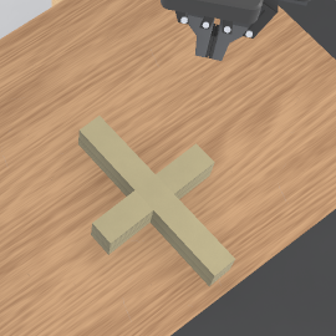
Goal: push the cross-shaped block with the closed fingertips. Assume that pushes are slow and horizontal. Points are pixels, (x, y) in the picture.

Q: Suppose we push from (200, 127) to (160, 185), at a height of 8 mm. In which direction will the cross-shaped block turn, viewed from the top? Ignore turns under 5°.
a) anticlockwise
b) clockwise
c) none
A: b
